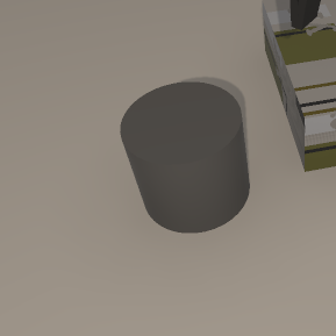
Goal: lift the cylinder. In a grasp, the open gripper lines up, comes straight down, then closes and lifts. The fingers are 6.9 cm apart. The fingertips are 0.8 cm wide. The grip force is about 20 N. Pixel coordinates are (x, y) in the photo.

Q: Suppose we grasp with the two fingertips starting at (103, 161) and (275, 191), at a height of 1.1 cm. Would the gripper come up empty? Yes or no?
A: No
